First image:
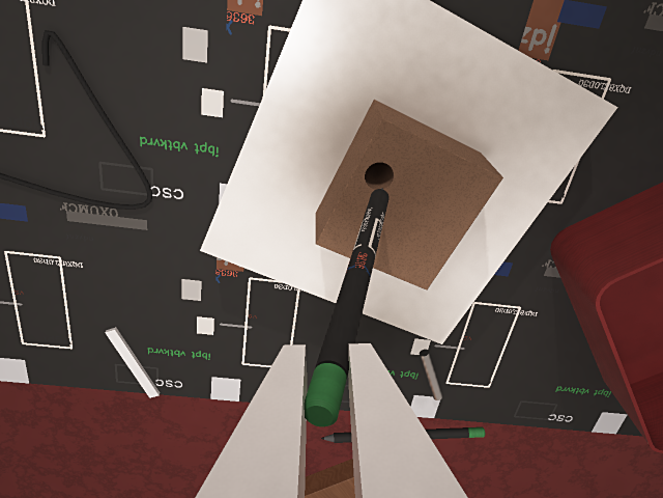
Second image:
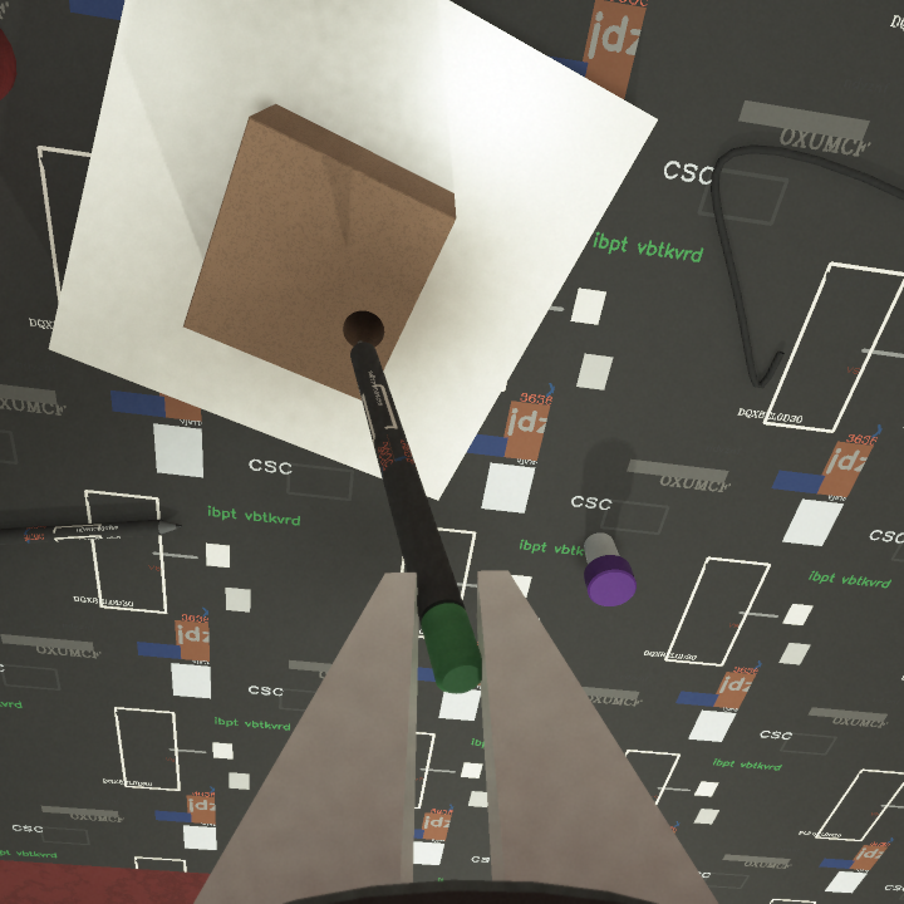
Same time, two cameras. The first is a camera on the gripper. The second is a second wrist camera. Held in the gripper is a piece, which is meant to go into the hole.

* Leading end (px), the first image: [382, 188]
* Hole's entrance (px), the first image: [379, 176]
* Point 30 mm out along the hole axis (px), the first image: [386, 199]
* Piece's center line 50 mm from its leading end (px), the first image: [369, 233]
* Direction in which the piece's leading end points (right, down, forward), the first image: [0.19, -0.46, 0.87]
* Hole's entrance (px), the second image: [363, 330]
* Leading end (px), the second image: [359, 341]
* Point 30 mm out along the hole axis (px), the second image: [355, 364]
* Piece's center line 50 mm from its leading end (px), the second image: [379, 408]
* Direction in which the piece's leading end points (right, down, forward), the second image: [-0.23, -0.50, 0.84]
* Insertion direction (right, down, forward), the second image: [-0.01, -0.50, 0.86]
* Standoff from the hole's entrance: 13.6 mm
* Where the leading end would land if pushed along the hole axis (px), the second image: [363, 326]
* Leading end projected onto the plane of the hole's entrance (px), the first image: [379, 178]

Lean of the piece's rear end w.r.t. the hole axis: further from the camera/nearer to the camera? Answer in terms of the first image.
Nearer

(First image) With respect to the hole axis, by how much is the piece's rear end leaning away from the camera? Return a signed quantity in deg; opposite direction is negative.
-4

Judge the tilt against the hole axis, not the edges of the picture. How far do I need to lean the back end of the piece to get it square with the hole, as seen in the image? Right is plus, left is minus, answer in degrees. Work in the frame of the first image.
11°

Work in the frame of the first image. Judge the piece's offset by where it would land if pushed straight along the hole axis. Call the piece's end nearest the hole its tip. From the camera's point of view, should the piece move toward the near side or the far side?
Toward the near side.
